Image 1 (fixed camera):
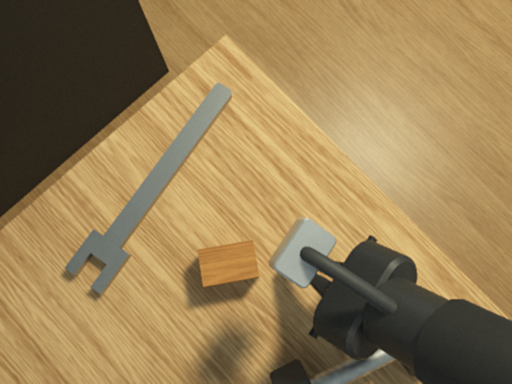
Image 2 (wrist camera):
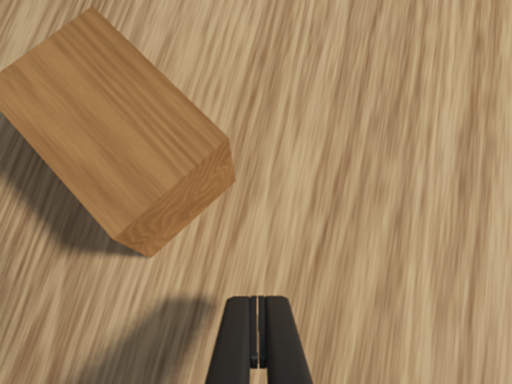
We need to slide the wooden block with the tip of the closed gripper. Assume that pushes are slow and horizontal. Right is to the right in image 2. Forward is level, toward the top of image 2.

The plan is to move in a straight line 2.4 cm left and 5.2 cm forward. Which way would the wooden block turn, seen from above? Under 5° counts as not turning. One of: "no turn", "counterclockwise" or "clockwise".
counterclockwise

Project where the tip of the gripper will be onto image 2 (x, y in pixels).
(179, 129)

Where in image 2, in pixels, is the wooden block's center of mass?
(123, 139)

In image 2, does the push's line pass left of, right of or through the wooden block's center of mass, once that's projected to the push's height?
Right of it

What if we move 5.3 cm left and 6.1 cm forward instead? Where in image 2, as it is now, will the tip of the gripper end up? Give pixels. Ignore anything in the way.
(92, 102)
